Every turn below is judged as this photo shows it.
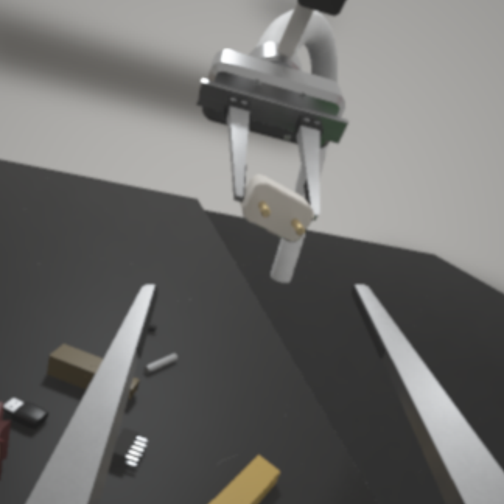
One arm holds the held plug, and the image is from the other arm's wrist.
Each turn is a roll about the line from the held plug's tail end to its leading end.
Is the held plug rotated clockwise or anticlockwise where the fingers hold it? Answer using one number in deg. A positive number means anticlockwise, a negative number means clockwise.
-14
